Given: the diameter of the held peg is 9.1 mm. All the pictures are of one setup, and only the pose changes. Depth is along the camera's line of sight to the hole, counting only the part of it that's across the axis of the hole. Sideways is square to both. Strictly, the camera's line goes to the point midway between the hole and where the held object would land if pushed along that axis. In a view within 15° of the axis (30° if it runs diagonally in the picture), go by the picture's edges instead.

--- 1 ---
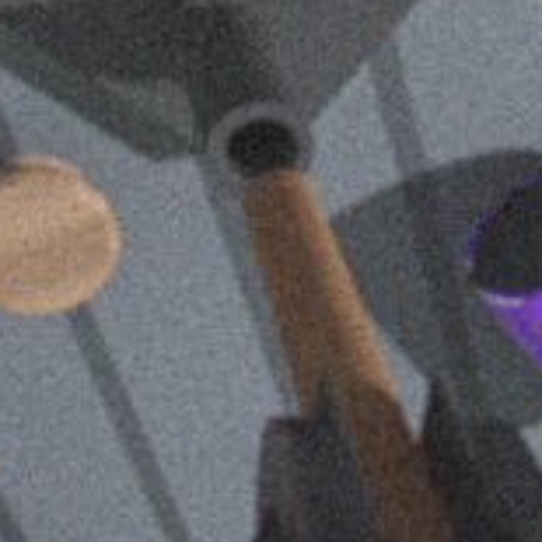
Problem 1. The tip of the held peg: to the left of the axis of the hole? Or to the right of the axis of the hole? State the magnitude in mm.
0.0 mm
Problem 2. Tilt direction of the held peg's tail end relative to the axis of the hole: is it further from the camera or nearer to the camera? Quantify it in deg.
0°
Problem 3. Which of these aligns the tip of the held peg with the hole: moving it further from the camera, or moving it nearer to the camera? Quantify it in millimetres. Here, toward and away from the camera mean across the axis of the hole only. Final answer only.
0.0 mm
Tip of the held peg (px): (277, 201)
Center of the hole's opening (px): (260, 152)

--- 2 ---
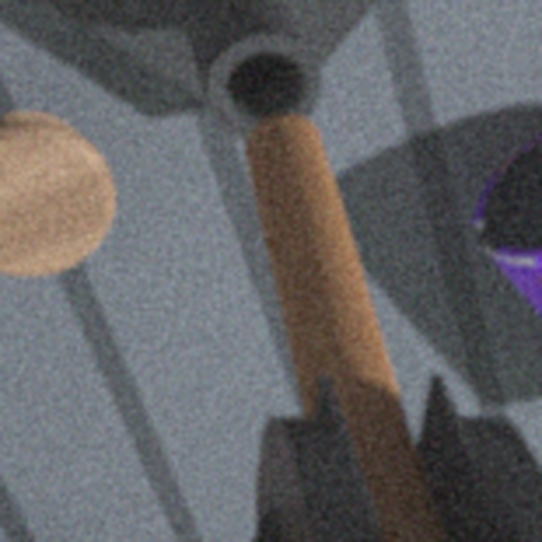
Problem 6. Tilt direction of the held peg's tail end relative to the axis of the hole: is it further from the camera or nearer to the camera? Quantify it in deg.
Further, 9°
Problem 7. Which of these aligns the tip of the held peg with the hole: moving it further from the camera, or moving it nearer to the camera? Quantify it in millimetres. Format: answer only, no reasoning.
Nearer, 2.6 mm
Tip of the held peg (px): (282, 145)
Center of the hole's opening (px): (263, 89)

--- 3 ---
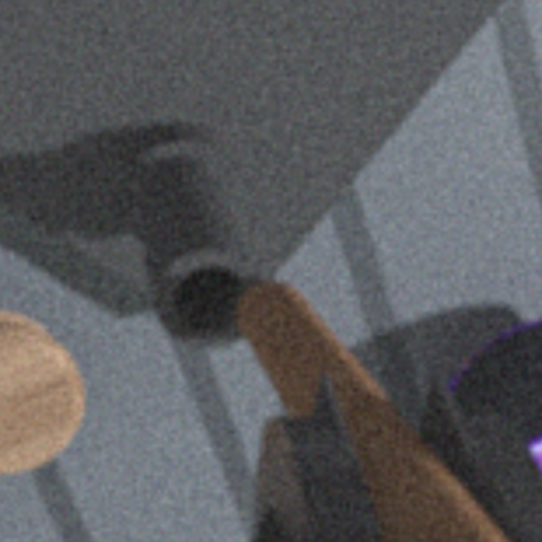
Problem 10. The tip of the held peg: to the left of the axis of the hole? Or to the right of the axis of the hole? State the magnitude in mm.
Right, 6.9 mm
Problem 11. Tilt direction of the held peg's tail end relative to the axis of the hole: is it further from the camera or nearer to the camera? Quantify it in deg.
Nearer, 10°
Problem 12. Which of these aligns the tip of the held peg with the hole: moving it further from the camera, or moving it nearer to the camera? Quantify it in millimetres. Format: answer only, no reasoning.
Nearer, 3.1 mm
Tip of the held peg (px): (271, 314)
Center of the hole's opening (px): (210, 300)

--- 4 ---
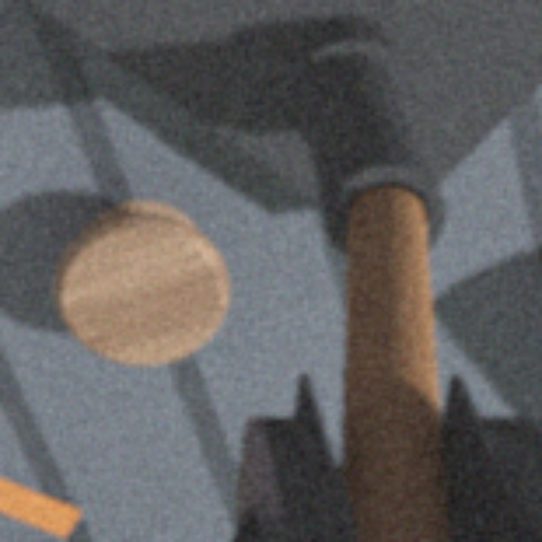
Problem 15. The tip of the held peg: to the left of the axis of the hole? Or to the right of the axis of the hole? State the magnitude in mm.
Right, 0.1 mm
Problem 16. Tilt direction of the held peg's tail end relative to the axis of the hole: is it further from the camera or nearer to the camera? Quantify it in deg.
Nearer, 4°
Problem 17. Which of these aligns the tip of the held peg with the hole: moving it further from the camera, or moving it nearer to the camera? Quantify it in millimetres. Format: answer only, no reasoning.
Further, 0.1 mm
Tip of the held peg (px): (386, 220)
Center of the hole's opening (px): (385, 218)

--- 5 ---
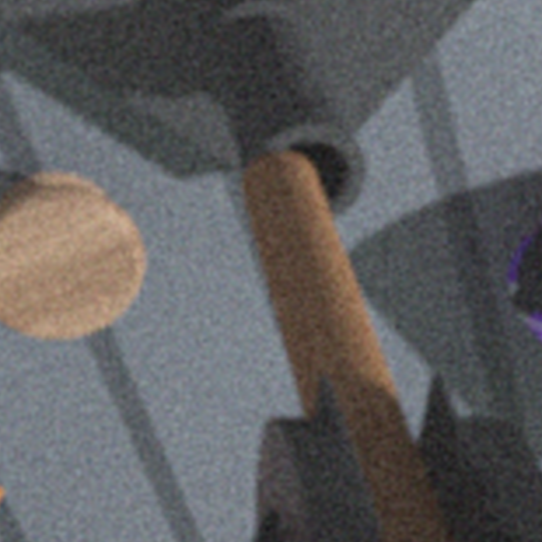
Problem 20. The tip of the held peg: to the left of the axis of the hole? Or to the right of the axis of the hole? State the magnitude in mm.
Left, 3.6 mm
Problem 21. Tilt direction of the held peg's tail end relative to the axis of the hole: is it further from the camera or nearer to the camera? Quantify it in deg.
Further, 3°
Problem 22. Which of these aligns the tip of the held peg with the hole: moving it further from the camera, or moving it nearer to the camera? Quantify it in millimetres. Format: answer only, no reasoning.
Further, 1.7 mm
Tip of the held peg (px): (278, 184)
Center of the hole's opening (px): (307, 177)

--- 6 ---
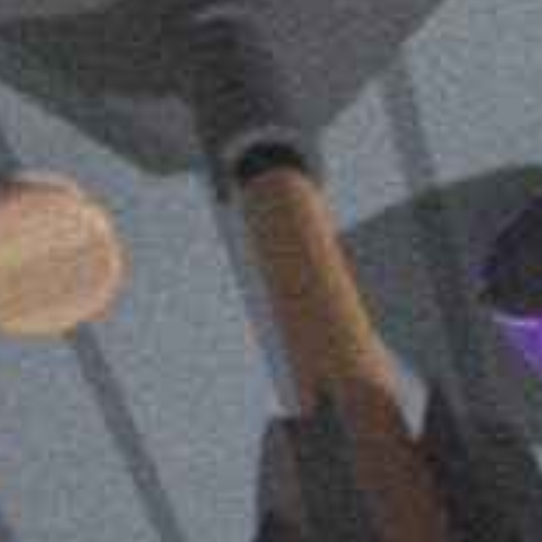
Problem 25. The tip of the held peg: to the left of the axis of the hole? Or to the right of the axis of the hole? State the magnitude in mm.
0.0 mm
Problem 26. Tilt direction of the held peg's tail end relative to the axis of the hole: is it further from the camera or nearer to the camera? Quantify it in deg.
0°
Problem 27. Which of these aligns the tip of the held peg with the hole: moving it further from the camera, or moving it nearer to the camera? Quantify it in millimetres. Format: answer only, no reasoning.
0.0 mm
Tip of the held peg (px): (277, 201)
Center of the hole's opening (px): (268, 175)

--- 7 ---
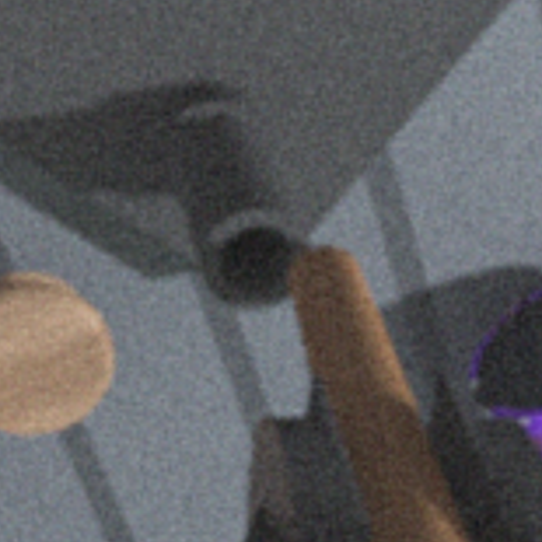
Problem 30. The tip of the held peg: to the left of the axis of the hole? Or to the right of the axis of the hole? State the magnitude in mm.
Right, 7.1 mm
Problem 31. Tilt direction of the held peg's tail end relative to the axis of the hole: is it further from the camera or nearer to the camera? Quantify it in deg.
Nearer, 9°
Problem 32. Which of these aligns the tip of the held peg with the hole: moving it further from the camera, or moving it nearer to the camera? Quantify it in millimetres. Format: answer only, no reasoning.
Nearer, 4.1 mm
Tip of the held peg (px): (324, 278)
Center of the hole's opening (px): (256, 261)

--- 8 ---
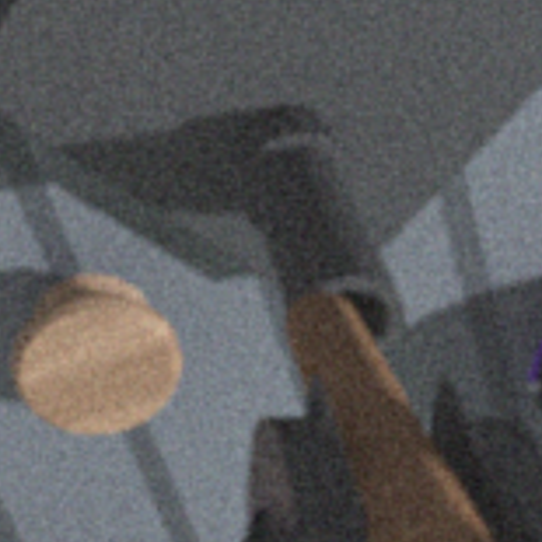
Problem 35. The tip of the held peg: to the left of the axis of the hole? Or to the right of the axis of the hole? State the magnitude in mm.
Left, 3.6 mm
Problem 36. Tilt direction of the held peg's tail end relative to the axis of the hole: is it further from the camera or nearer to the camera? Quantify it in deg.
Nearer, 21°
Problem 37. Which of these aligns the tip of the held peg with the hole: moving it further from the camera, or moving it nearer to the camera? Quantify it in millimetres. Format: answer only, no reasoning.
Further, 2.9 mm
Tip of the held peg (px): (320, 325)
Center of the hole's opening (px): (349, 323)
